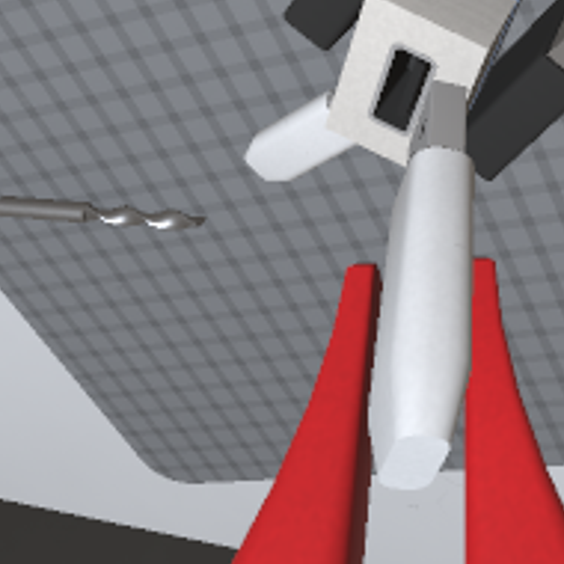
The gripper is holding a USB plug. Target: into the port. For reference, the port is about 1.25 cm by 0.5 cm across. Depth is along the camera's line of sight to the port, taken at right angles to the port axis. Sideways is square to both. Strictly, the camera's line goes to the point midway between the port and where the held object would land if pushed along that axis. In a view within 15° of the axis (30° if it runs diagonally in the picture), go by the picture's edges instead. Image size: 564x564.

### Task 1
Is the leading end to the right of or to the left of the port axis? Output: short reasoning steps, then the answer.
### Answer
Leading end at (437, 115), port at (401, 90)
Gap along the axis ≈ 0.9 mm
Pushed straight in, it lands at (440, 111)
Its miss has a component of 43.3 px to the right
Scale that way ≈ 7.71 px/mm
Offset = 43.3 / 7.71 = 5.6 mm
Answer: Right

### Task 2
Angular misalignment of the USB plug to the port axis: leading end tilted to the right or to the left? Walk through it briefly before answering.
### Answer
Leading end at (437, 115)
30 mm back along its center line: (422, 328)
If it were straight, that would be at (328, 294)
The difference has a component of 98.2 px to the right
At about 10.14 px/mm, that's 98.2 / 10.14 = 9.7 mm
Its rear end leans asin(9.7 / 30) = 19° that way, so its leading end points to the left
Answer: Left

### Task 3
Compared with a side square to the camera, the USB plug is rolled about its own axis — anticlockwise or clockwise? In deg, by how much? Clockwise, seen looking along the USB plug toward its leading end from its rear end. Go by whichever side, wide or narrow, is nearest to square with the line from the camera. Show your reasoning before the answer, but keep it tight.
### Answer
Across its leading end, its midline runs from (420, 111) to (454, 118)
Square to the camera, that would run from (419, 114) to (455, 116)
So it's rolled about 13° clockwise
Answer: Clockwise, 13°

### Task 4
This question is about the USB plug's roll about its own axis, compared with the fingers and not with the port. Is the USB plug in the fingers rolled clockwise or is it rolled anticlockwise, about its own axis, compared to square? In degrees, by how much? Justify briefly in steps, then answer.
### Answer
Across its leading end, its midline runs from (420, 111) to (454, 118)
Square in the fingers, that would run from (419, 116) to (455, 114)
So it's rolled about 20° clockwise
Answer: Clockwise, 20°

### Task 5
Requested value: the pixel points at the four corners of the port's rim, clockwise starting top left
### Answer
(397, 46), (432, 63), (405, 132), (372, 116)
